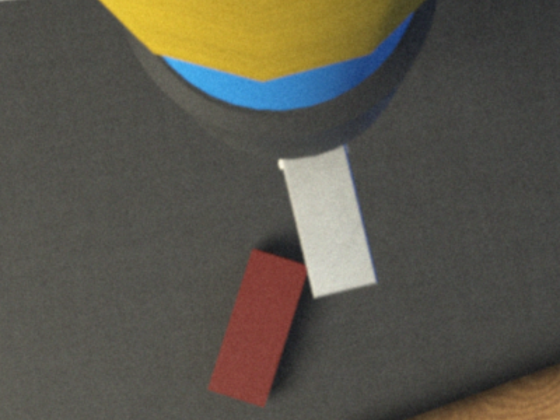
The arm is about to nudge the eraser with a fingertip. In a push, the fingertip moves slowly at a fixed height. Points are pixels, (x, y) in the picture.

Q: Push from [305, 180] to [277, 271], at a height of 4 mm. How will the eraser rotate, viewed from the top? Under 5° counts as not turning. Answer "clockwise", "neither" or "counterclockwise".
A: neither
